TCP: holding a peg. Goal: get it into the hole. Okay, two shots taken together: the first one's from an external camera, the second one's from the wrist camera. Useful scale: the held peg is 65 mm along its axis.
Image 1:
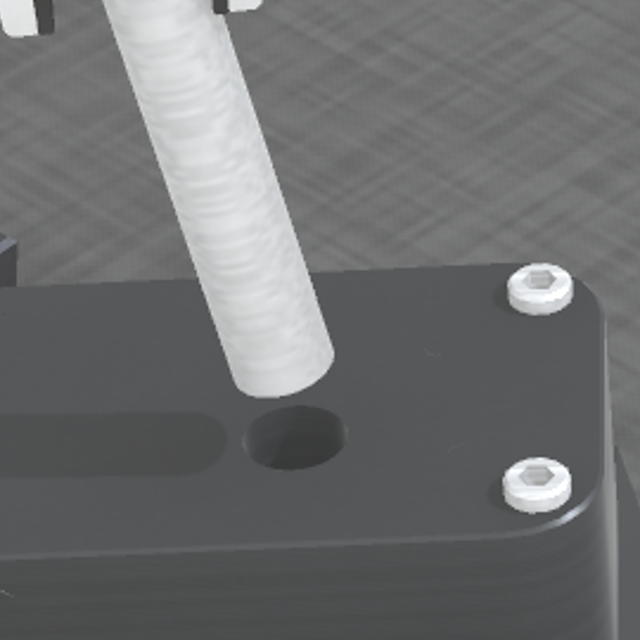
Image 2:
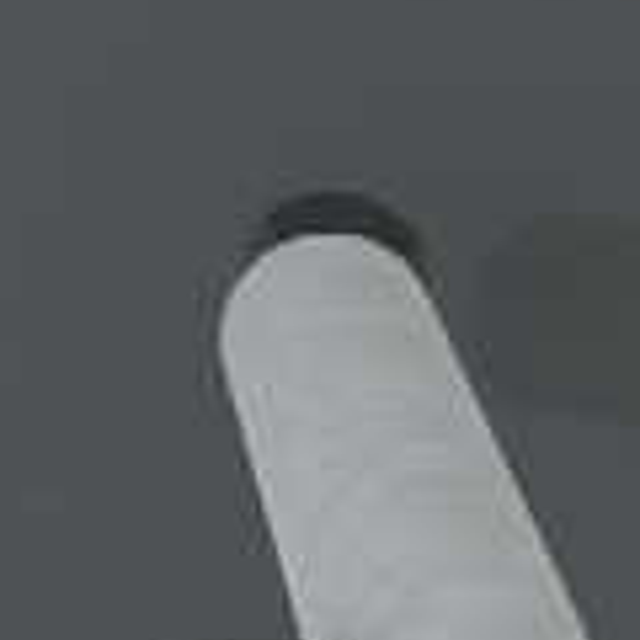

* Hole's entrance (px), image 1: [295, 437]
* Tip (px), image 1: [283, 365]
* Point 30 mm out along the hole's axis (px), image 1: [260, 141]
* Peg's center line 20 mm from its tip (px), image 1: [217, 170]
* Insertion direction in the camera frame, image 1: [0.09, 0.77, 0.63]
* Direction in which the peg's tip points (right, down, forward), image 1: [0.27, 0.75, 0.60]
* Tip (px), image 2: [327, 337]
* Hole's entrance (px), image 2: [333, 294]
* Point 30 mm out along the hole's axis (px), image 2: [287, 552]
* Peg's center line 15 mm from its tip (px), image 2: [378, 471]
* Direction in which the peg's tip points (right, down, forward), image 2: [-0.17, -0.45, 0.88]
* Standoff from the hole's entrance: 8.1 mm
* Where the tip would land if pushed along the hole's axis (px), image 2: [338, 278]
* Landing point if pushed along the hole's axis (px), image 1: [292, 443]

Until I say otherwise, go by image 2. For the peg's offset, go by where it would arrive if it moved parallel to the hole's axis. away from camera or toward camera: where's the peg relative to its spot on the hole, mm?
toward camera, 0.7 mm

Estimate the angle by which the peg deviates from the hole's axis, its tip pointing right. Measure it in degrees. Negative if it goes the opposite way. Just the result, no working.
-10

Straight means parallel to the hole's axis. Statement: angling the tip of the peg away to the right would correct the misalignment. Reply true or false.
true

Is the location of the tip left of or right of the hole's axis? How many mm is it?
0.1 mm right
